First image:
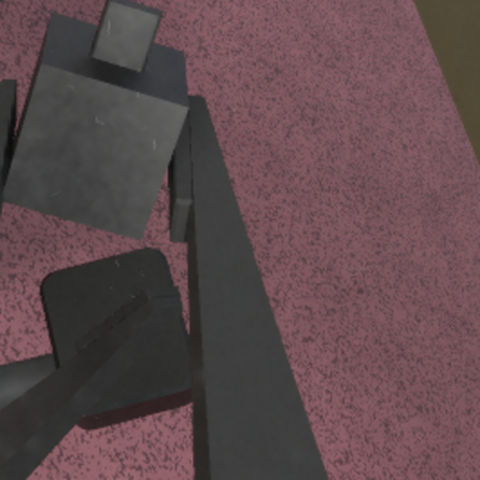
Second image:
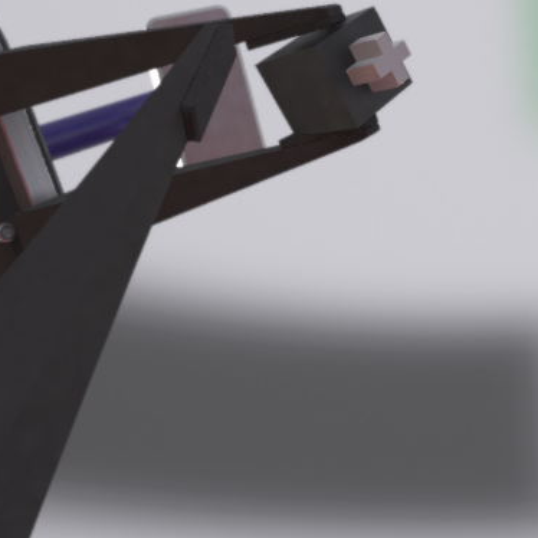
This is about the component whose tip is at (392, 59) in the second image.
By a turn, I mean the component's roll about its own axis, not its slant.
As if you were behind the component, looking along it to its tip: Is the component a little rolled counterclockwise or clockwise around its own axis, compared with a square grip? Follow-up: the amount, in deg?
clockwise, 13 degrees
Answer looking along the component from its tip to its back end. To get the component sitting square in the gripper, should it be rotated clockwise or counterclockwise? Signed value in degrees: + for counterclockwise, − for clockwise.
-13
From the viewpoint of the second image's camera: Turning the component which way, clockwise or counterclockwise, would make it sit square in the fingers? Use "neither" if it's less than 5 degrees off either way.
clockwise
